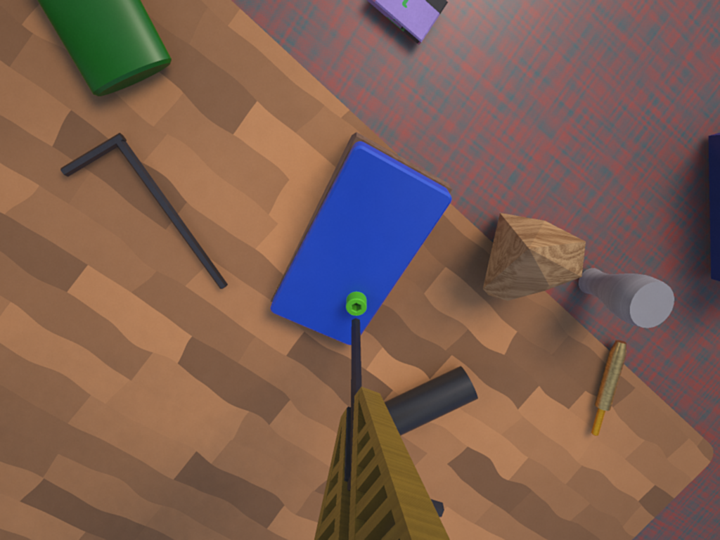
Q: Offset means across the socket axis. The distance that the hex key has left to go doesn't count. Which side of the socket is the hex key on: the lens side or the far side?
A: the far side
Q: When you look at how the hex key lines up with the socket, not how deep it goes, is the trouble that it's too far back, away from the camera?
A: Yes
